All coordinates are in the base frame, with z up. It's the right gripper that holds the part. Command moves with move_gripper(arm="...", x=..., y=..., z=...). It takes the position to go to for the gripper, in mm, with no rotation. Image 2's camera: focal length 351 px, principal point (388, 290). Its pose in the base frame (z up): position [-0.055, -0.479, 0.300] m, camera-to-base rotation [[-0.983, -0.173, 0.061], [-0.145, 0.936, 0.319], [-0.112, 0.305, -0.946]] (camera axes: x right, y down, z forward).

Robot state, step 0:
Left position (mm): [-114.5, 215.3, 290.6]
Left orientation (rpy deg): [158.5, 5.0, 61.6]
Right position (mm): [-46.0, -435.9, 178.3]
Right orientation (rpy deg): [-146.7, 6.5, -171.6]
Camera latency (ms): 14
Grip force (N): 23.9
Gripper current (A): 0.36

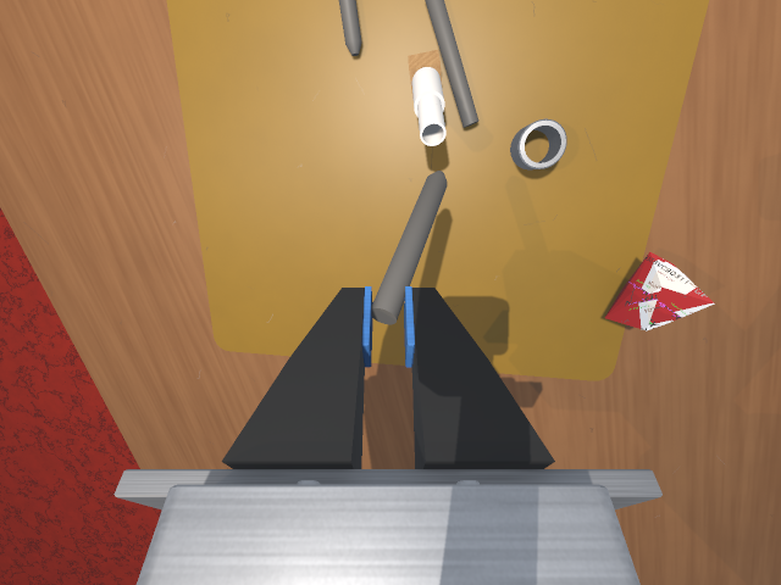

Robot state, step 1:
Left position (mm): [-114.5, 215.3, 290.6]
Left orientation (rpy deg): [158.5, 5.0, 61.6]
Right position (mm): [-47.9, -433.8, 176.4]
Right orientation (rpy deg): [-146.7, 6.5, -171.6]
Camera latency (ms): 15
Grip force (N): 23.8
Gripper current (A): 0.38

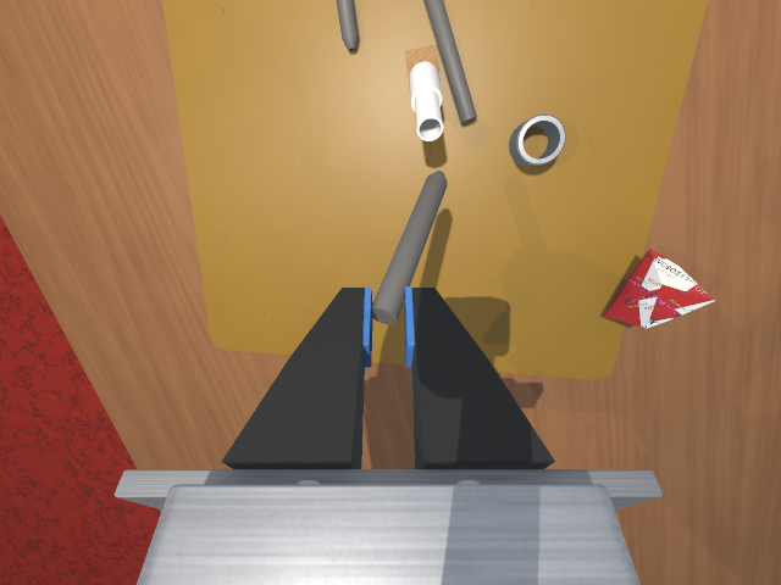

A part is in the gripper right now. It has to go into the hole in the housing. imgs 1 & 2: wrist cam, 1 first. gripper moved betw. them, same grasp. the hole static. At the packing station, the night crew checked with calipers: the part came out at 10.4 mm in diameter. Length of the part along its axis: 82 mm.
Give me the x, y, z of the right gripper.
[-47.9, -433.8, 176.4]
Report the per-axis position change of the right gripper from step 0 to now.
[-1.9, 2.1, -1.9]
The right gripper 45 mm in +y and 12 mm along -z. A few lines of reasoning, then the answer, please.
Now at [-47.9, -433.8, 176.4]
Move by [0.0, 45.0, -12.0]
x: -47.9 + 0.0 = -47.9
y: -433.8 + 45.0 = -388.8
z: 176.4 - 12.0 = 164.4
Answer: move_gripper(arm="right", x=-47.9, y=-388.8, z=164.4)
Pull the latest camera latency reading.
15 ms
